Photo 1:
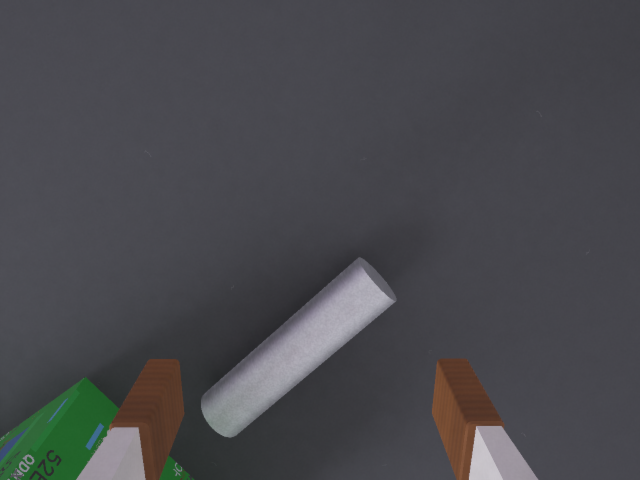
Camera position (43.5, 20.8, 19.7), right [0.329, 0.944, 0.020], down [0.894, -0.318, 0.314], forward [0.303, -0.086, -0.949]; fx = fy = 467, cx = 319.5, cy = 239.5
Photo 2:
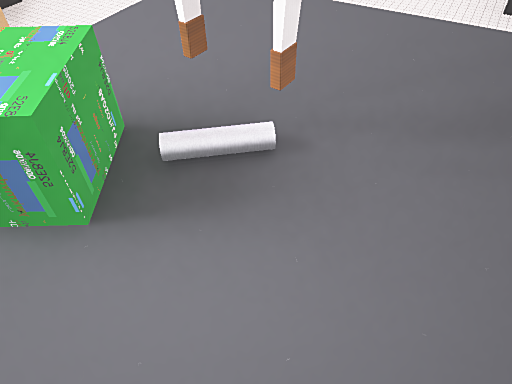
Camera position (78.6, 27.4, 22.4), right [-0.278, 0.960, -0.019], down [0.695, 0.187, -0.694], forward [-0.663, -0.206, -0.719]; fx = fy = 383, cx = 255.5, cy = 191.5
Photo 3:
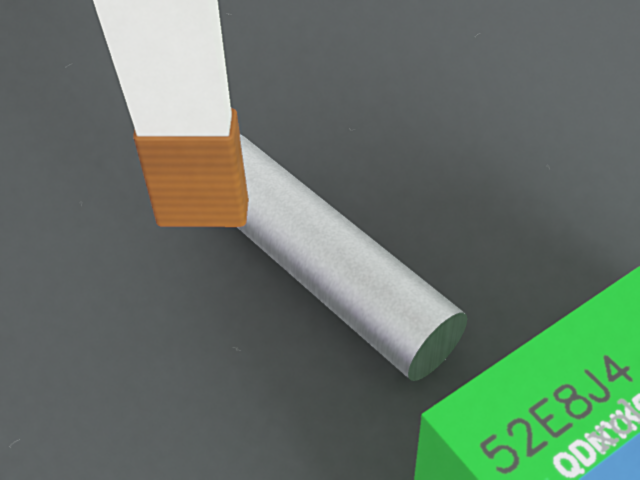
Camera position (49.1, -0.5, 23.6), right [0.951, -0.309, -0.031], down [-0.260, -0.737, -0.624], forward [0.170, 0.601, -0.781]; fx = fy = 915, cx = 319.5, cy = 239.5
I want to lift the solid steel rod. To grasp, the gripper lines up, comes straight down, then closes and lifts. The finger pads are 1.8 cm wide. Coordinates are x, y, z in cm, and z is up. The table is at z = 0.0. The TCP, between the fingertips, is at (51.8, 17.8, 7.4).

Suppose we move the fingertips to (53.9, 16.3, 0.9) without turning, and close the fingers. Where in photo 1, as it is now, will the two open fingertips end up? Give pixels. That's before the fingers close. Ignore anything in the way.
(210, 346) and (380, 346)

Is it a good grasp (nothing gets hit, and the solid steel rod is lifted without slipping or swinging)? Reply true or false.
true
